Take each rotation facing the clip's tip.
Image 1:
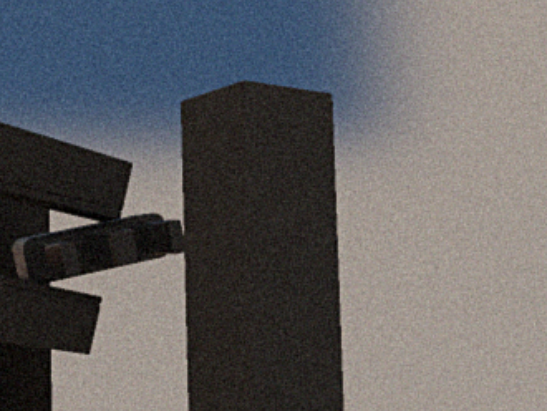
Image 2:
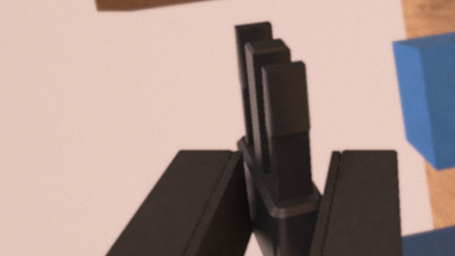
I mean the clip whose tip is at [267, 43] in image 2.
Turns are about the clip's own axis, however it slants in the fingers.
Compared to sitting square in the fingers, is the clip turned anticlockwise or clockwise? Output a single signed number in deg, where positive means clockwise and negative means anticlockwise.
-25
